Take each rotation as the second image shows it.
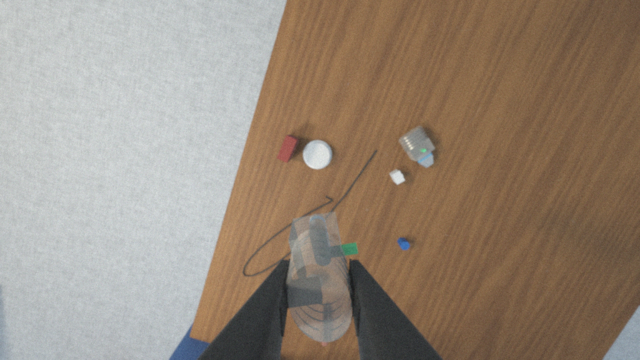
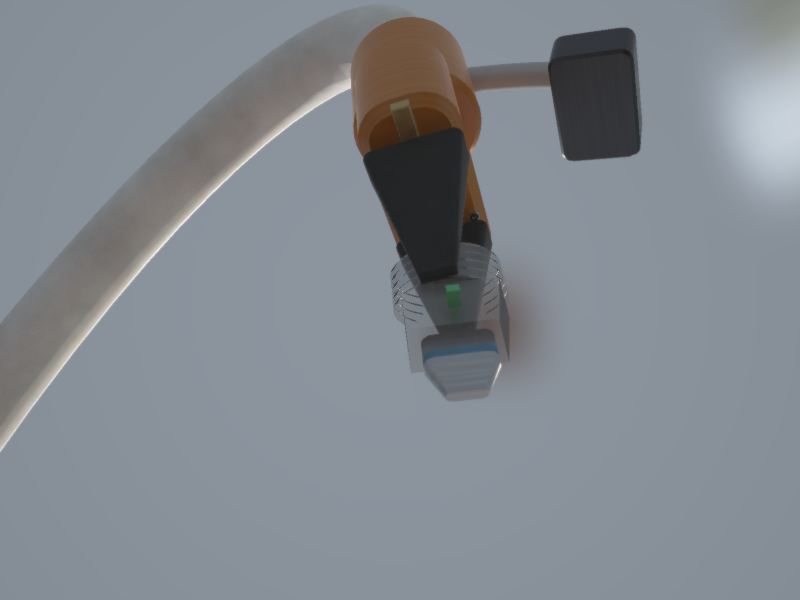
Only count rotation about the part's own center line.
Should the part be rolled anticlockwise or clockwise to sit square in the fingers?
Anticlockwise
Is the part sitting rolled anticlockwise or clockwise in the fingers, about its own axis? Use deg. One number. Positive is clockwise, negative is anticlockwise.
11
